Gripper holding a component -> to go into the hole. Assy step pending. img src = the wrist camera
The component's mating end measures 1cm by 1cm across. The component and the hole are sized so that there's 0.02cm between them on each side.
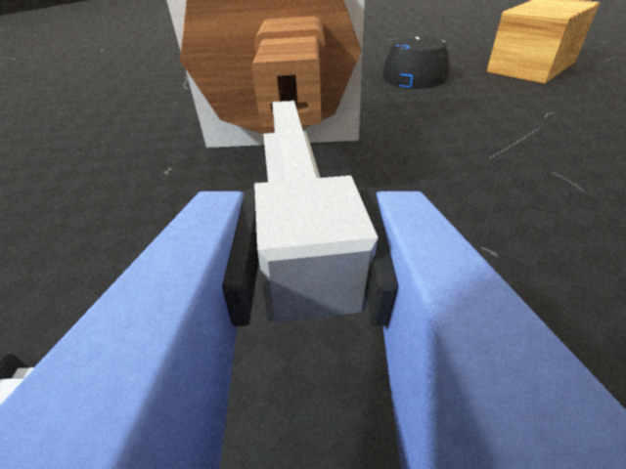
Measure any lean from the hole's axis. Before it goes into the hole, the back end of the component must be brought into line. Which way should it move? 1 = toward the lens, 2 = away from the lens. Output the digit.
2

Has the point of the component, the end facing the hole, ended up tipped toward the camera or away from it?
Away from it

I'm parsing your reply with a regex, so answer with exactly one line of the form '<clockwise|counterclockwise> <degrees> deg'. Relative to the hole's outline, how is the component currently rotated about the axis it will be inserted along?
clockwise 3 deg

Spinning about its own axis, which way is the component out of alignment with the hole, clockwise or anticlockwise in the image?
It's out clockwise.

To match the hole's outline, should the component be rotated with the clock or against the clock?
against

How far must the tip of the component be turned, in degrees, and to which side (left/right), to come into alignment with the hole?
8 degrees, right

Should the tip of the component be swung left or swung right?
It should be swung right.
